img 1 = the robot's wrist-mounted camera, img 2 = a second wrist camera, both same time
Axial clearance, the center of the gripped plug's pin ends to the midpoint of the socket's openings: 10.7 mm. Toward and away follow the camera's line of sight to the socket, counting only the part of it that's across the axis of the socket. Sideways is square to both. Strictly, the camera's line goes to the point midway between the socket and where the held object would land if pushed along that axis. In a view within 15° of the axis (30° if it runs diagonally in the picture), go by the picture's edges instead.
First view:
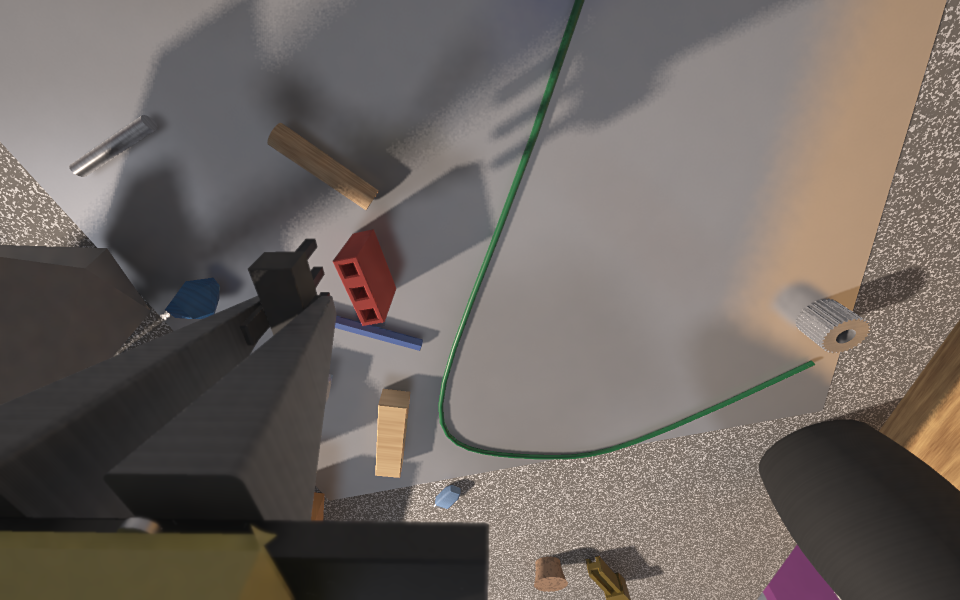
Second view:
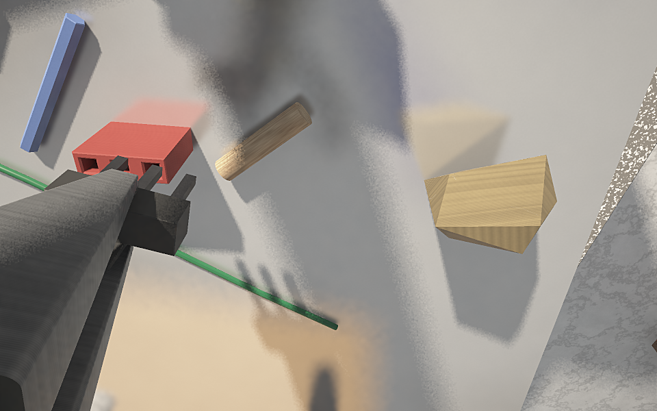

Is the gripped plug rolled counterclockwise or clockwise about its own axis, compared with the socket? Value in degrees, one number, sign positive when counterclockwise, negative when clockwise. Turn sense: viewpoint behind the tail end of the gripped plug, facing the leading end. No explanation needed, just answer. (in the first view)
-11.9

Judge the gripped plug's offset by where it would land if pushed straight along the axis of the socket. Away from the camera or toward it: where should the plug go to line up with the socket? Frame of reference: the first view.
Away from it

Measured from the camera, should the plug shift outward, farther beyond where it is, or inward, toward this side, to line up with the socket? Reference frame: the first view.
Outward

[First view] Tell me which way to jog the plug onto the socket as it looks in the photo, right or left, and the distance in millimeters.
Right, 18.7 millimeters

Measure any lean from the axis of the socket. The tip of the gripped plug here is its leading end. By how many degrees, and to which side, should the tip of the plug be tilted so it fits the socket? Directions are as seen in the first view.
2.0° to the right

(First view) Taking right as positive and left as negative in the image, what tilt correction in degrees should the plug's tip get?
2.0°
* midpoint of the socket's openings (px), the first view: (359, 293)
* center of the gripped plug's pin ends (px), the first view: (319, 270)
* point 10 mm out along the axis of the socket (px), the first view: (353, 305)
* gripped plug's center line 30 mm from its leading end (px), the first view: (289, 314)
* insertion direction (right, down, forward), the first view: [-0.01, -0.53, 0.85]
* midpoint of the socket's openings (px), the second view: (120, 168)
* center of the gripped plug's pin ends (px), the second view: (157, 170)
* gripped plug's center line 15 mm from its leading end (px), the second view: (138, 192)
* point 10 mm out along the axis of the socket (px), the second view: (108, 181)
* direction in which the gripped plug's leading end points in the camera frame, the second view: [0.06, -0.55, 0.84]
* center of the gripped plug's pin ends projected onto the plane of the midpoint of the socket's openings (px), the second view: (168, 156)
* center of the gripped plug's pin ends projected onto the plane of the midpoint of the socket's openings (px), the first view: (328, 258)

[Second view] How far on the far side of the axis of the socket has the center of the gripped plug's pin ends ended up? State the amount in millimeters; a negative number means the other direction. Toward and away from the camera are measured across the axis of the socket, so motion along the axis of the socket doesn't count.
-17.8

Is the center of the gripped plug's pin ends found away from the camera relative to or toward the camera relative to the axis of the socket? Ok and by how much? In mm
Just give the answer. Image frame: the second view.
toward, 17.8 mm
